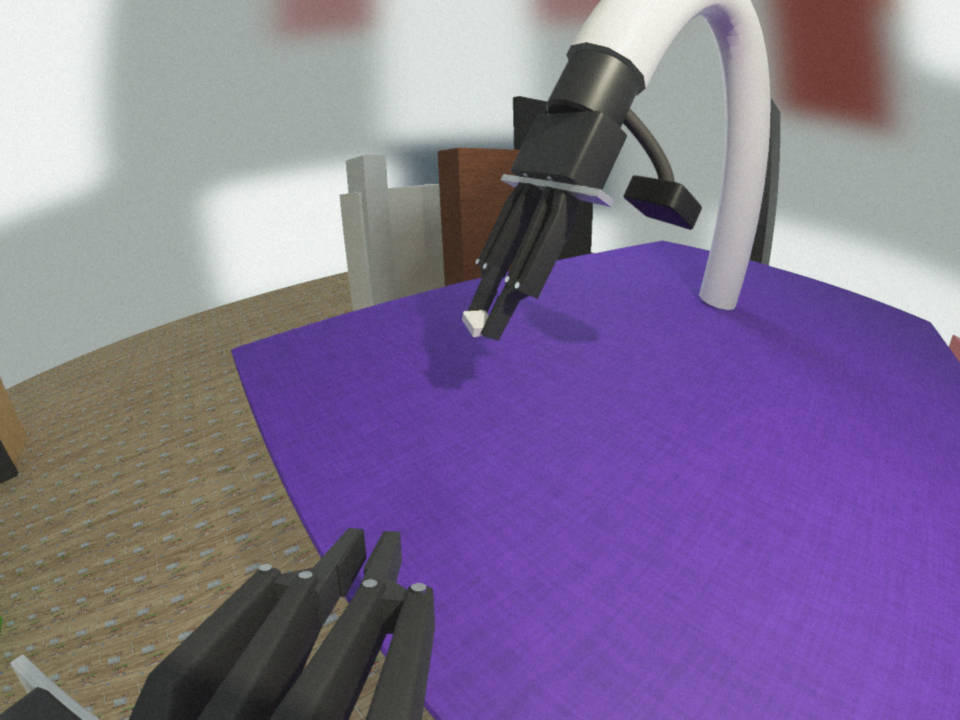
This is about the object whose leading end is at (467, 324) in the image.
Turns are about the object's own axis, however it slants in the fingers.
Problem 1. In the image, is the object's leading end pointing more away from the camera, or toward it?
Toward
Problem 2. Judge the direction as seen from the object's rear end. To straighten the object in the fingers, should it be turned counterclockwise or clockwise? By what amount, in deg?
Clockwise, 11 deg
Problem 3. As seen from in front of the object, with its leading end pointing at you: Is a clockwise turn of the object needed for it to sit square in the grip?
No
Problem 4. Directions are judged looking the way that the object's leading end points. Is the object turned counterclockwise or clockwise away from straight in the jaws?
Counterclockwise
